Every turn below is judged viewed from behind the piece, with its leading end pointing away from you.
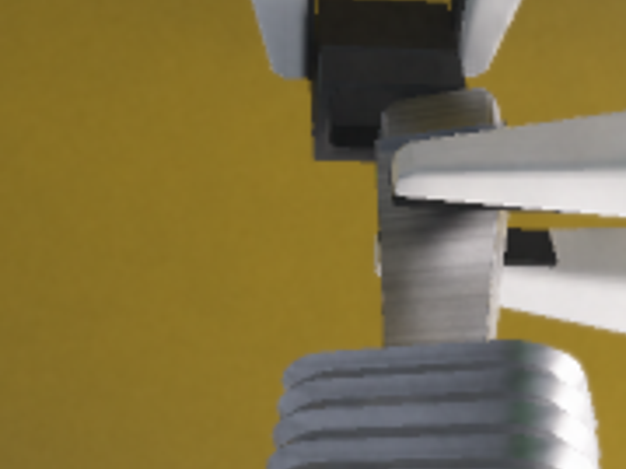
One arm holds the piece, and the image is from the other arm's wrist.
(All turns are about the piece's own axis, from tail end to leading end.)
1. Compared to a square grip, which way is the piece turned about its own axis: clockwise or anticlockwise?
Anticlockwise

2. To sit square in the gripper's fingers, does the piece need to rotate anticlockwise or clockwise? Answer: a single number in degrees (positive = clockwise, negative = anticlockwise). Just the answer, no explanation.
24
